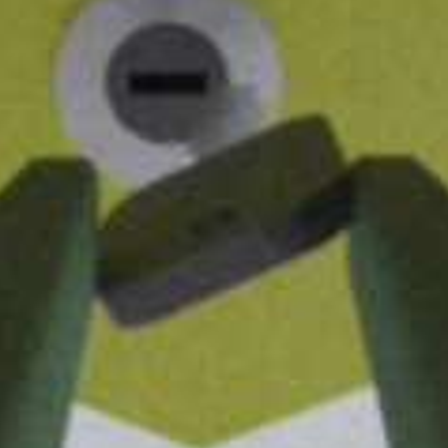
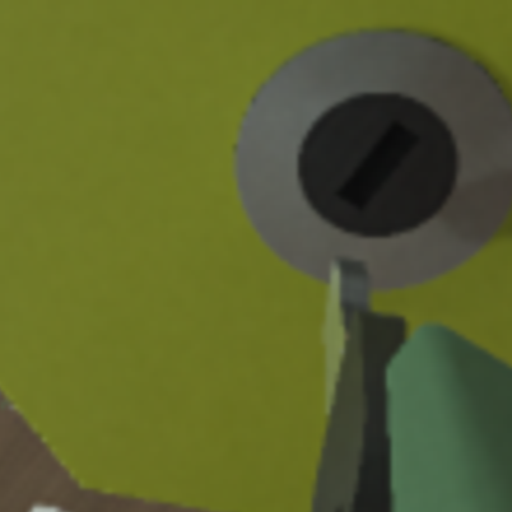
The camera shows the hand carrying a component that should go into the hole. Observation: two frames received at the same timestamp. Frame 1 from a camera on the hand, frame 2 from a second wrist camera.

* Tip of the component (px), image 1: x=222, y=101
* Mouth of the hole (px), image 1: x=167, y=83
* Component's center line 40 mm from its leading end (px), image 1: x=224, y=243
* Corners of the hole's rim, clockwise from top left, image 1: x=127, y=71, x=206, y=71, x=206, y=96, x=128, y=96
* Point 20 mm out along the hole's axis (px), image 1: x=159, y=136
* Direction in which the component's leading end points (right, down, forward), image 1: [0.03, -0.15, 0.99]
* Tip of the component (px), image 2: x=346, y=271
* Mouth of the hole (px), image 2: x=377, y=166
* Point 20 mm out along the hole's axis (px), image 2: x=387, y=271
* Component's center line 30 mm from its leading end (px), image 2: x=356, y=458
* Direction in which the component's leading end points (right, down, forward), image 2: [0.03, -0.54, 0.84]
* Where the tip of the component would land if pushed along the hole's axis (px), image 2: x=344, y=220
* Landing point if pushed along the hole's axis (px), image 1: x=221, y=77

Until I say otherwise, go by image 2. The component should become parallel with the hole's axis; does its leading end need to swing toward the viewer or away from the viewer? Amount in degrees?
0°

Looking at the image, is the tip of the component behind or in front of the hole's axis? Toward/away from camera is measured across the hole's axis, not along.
Behind

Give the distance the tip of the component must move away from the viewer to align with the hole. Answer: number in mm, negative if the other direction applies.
-5.3

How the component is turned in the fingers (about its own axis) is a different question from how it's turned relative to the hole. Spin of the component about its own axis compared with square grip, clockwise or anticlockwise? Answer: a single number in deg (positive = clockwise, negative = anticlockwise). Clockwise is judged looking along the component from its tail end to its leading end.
-25

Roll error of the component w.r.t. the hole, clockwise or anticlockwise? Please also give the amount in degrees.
Anticlockwise, 25°

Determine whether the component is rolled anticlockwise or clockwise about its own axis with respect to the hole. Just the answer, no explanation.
Anticlockwise

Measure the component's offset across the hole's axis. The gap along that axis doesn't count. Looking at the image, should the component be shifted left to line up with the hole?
No
